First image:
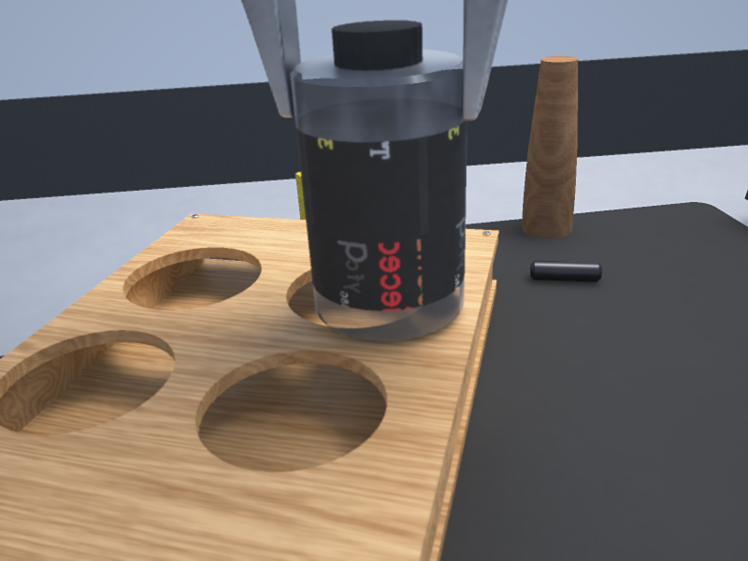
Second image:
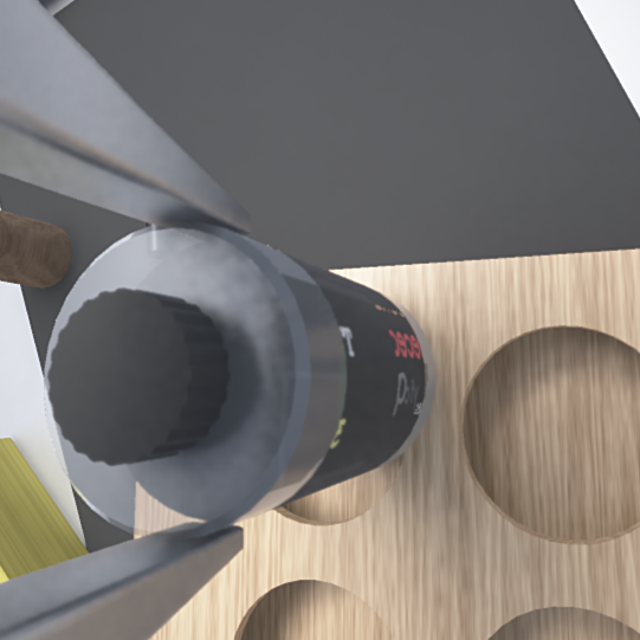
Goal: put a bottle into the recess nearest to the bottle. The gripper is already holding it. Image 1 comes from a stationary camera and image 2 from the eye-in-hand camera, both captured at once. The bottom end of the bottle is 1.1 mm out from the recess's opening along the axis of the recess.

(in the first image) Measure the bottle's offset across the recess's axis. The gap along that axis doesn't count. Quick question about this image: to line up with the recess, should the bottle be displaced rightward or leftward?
It should be displaced leftward.
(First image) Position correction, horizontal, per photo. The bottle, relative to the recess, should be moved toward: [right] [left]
Left
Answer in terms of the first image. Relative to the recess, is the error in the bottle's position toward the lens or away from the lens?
Toward the lens
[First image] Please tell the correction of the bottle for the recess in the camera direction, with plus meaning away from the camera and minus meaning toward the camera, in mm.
+15.7 mm
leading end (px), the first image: (389, 303)
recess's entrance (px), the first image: (358, 289)
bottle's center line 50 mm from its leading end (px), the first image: (384, 189)
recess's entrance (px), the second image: (316, 427)
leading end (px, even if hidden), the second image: (346, 377)
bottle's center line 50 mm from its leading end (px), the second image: (275, 377)
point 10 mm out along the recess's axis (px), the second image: (303, 430)
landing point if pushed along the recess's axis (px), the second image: (347, 377)
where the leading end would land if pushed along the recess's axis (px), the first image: (389, 305)
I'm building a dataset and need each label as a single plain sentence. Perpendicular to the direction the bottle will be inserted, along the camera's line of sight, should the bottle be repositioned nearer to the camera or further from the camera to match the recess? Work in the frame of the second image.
It should be repositioned further from the camera.
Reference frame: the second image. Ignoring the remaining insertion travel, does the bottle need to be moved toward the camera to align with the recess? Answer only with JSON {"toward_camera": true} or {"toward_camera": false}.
{"toward_camera": false}
